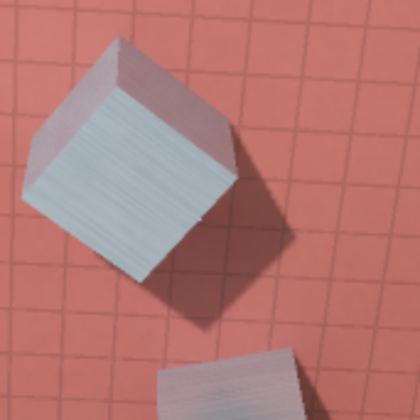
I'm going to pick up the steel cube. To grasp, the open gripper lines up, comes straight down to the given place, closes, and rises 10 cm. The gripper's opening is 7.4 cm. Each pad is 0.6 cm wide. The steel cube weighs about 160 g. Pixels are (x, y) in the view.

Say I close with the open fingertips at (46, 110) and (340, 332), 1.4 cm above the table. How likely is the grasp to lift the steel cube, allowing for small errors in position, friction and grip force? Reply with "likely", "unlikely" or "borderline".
likely
